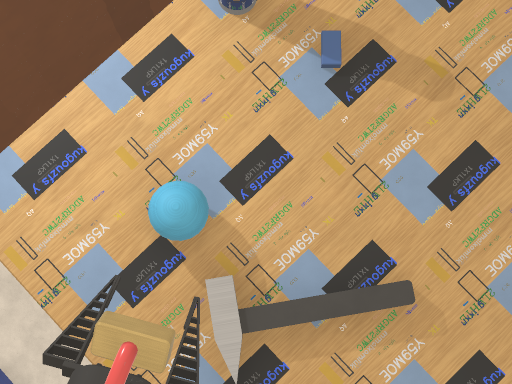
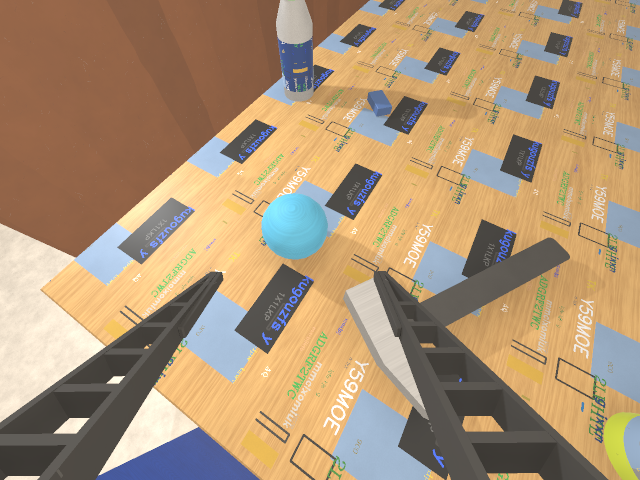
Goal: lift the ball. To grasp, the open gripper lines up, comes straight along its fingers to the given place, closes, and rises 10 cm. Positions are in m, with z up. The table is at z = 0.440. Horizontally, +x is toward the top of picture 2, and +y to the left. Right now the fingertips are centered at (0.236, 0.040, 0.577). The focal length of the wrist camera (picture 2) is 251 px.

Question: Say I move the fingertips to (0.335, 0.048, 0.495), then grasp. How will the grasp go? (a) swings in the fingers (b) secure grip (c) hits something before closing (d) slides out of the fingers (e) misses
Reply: d
